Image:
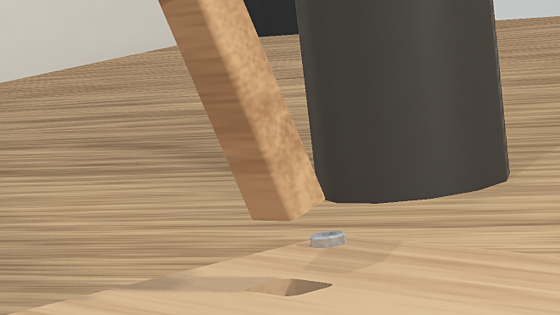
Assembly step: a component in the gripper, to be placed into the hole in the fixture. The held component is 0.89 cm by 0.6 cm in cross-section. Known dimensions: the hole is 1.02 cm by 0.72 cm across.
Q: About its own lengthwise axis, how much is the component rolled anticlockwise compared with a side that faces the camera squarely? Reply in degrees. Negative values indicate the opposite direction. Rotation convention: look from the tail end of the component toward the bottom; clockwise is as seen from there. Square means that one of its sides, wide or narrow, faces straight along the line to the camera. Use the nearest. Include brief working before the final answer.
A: Across its bottom, its midline runs from (270, 220) to (306, 197)
Square to the camera, that would run from (265, 218) to (311, 199)
So it's rolled about 33° anticlockwise
=> 33
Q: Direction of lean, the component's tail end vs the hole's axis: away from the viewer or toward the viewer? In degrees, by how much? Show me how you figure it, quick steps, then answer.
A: If it were straight, the component would be seen about 81° from end-on
It's seen about 73° from end-on
Its tail end leans 81 - 73 = 8° toward the viewer, so its bottom points away from the viewer
=> Toward, 8 degrees
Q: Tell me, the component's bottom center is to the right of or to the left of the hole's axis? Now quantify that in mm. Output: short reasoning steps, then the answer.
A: Bottom at (288, 208), hole at (289, 287)
Gap along the axis ≈ 9.9 mm
Pushed straight in, it lands at (298, 290)
Its miss has a component of 8.6 px to the right
Scale that way ≈ 8.28 px/mm
Offset = 8.6 / 8.28 = 1.0 mm
=> Right, 1.0 mm
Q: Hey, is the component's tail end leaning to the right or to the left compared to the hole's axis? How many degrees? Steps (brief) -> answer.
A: Bottom at (288, 208)
20 mm back along its center line: (224, 56)
If it were straight, that would be at (268, 41)
The difference has a component of 45.8 px to the left
At about 8.57 px/mm, that's 45.8 / 8.57 = 5.3 mm
Its tail end leans asin(5.3 / 20) = 15° that way, so its bottom points to the right
=> Left, 15 degrees
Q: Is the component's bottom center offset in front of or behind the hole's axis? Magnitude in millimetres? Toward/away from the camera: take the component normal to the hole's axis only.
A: In front, 2.5 mm
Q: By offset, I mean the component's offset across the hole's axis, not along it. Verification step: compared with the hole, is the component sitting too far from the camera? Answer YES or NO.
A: NO
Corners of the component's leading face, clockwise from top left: (248, 220), (284, 196), (328, 197), (292, 221)
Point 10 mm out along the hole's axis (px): (279, 206)
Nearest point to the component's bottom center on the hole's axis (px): (279, 206)
